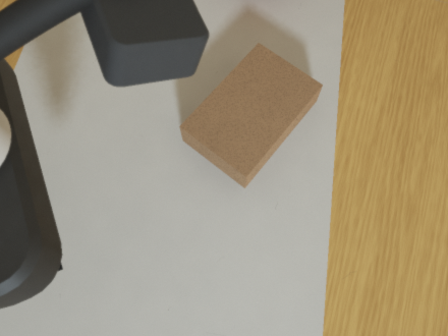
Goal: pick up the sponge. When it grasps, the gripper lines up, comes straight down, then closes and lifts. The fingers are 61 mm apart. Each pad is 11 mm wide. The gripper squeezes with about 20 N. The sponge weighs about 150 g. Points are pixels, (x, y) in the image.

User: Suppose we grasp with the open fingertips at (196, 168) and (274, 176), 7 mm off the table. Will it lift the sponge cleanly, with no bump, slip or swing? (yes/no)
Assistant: no
